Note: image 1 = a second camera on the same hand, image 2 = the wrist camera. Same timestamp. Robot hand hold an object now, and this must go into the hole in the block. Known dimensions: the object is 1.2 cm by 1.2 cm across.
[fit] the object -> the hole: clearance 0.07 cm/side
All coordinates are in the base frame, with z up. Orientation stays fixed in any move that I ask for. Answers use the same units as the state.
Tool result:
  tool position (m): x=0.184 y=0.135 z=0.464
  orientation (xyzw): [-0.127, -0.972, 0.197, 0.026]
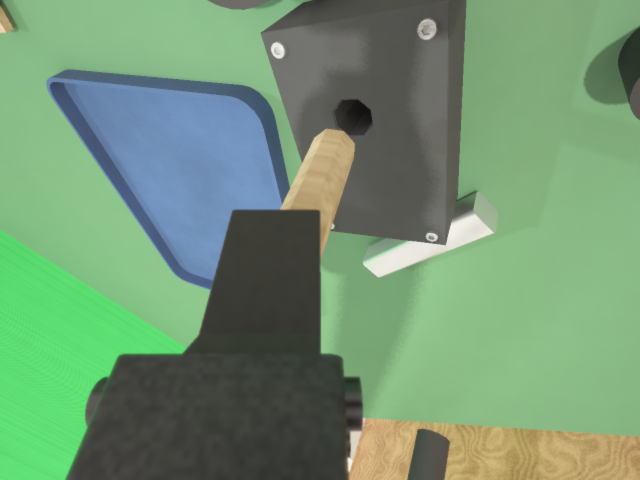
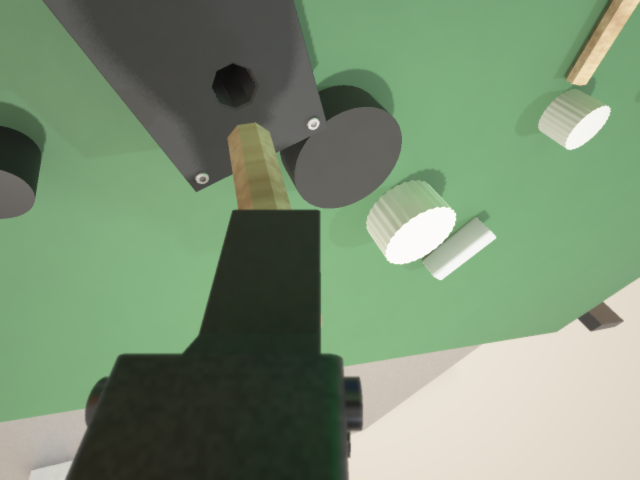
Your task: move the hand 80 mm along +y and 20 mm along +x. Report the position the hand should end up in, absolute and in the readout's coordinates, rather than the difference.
x=0.204 y=0.215 z=0.464
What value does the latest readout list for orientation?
[-0.127, -0.972, 0.197, 0.026]
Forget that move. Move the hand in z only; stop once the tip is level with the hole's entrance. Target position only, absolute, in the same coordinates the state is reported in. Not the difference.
x=0.184 y=0.135 z=0.440
